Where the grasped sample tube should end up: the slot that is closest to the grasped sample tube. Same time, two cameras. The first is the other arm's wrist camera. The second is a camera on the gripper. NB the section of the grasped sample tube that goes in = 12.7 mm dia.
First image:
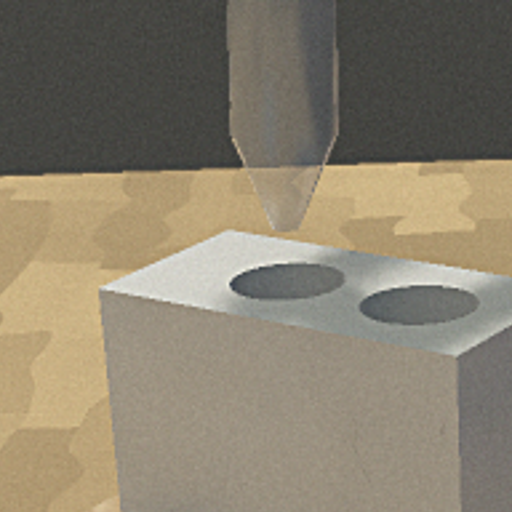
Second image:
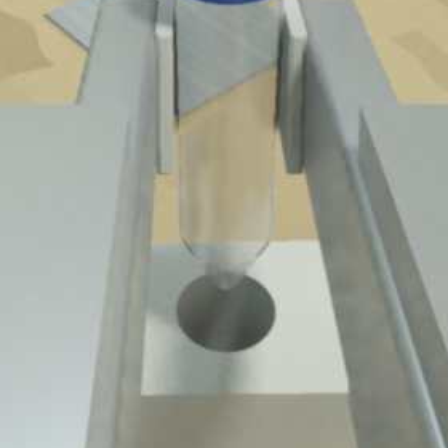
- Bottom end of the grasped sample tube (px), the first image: (285, 228)
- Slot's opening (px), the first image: (287, 281)
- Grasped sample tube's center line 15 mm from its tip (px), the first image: (283, 104)
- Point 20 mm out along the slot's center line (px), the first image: (277, 119)
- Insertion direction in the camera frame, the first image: [0.05, 0.89, 0.45]
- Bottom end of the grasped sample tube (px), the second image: (226, 279)
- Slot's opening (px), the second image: (225, 310)
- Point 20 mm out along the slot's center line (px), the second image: (228, 212)
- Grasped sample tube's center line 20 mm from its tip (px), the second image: (226, 183)
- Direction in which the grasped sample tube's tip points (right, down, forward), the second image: [0.01, 0.79, 0.61]
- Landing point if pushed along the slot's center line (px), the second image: (225, 311)
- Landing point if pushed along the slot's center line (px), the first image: (288, 281)

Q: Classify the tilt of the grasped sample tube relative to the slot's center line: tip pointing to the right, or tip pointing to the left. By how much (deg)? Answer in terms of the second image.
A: 1° right

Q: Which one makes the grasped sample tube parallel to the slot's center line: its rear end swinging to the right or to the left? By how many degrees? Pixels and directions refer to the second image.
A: 1° right

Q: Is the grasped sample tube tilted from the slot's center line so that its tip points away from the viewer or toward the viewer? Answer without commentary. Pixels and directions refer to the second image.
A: Away
